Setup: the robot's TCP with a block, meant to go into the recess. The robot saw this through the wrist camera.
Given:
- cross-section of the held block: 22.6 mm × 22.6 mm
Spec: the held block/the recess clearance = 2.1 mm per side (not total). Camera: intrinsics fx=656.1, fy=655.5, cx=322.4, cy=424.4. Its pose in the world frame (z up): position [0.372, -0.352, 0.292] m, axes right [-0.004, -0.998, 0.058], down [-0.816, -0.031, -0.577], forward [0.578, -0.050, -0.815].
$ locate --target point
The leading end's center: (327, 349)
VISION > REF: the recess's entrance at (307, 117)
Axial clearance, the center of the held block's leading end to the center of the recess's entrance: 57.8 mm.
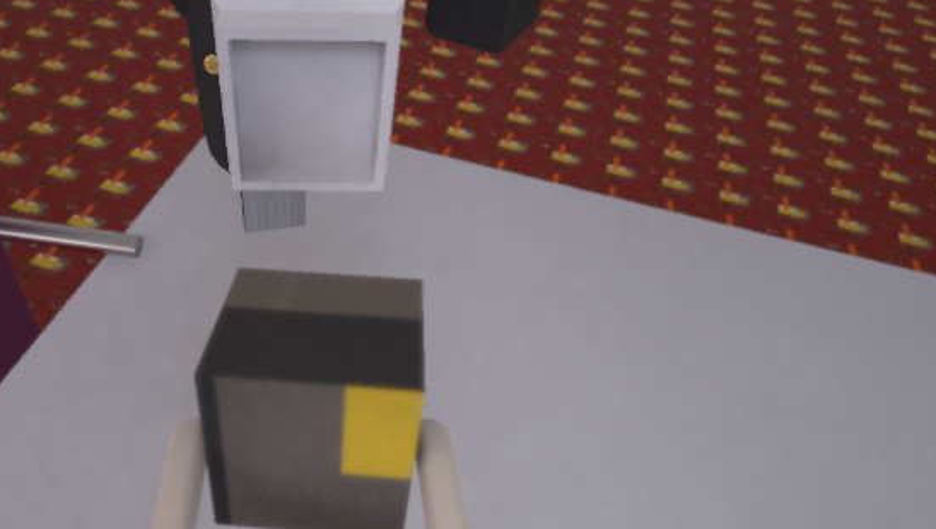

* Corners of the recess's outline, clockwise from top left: (227, 39), (386, 41), (374, 183), (241, 181)
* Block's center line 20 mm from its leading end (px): (310, 451)
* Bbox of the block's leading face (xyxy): [238, 267, 422, 419]
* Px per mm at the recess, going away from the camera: 5.2
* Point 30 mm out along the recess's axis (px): (305, 216)
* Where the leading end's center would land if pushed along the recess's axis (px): (324, 122)

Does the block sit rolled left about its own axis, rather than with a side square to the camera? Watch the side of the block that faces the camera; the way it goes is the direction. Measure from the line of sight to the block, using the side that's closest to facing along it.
Yes

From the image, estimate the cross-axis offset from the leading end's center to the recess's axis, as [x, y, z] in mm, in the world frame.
[0.0, 3.3, 0.8]

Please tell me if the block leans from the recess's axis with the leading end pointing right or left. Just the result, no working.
Right

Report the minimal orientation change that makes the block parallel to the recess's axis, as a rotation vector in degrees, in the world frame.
[0, -11, 7]

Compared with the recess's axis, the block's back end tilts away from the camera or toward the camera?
Toward

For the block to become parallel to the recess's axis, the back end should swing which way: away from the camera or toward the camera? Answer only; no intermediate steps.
Away

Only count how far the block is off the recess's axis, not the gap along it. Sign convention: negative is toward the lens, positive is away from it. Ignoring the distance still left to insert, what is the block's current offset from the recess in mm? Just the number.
0.9

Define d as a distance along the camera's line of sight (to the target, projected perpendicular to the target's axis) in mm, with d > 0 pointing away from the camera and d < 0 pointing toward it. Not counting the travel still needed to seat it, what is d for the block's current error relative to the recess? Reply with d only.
0.9

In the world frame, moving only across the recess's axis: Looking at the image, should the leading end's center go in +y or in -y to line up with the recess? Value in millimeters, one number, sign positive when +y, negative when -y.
3.3

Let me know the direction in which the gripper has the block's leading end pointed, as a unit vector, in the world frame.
[0.97, -0.12, -0.22]

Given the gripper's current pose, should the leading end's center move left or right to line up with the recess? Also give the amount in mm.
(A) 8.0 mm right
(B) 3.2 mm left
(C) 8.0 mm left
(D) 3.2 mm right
B

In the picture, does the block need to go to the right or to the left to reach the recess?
It needs to go to the left.
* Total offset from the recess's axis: 3.3 mm
